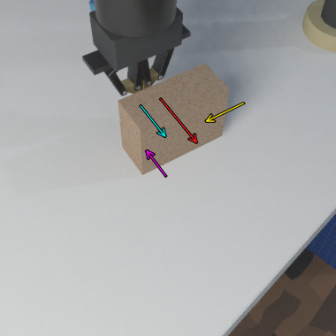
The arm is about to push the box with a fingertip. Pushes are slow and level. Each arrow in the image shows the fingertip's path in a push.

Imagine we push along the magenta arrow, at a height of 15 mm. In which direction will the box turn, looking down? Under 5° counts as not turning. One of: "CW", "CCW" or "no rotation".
CW
